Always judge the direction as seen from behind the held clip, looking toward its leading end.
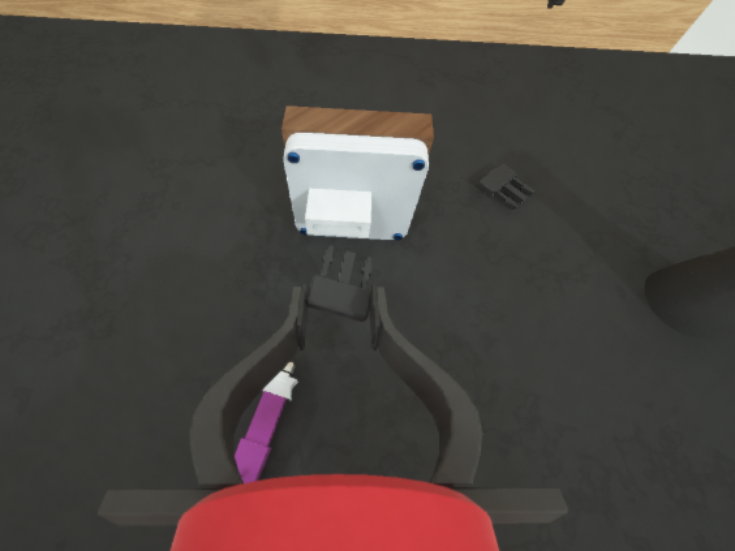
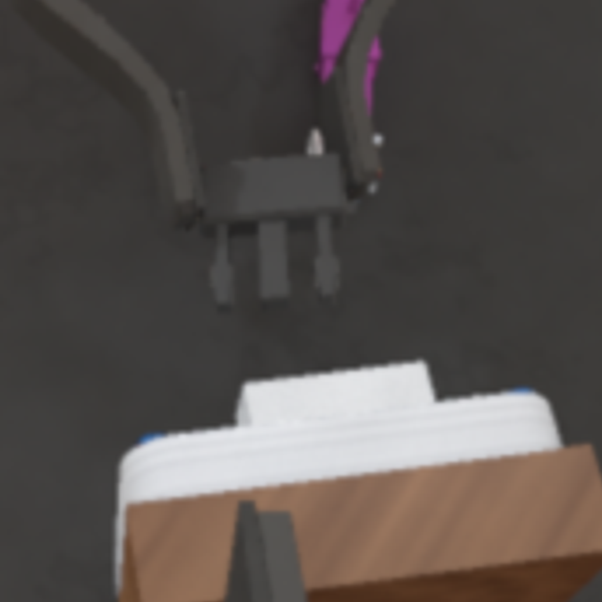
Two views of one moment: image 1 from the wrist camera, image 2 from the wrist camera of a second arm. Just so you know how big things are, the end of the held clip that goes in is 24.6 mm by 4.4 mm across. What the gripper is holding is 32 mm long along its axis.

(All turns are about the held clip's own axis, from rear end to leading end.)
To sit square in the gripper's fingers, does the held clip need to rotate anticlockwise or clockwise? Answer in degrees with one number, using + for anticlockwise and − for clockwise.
10
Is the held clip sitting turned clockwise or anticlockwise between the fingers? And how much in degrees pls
Clockwise, 10°
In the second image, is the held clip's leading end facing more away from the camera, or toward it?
Toward
